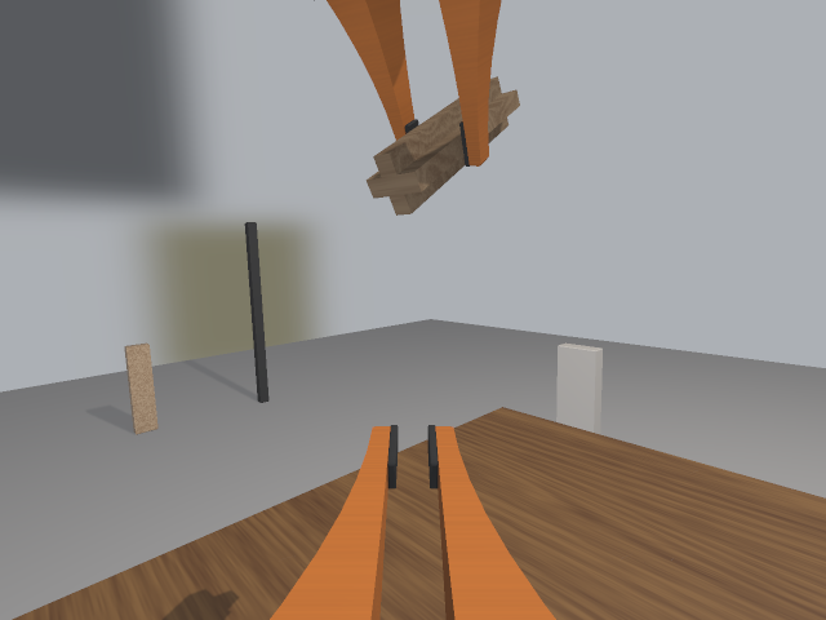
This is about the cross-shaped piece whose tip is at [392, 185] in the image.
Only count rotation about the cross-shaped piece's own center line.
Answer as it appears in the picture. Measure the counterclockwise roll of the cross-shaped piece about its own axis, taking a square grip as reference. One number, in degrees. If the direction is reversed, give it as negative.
+9.2
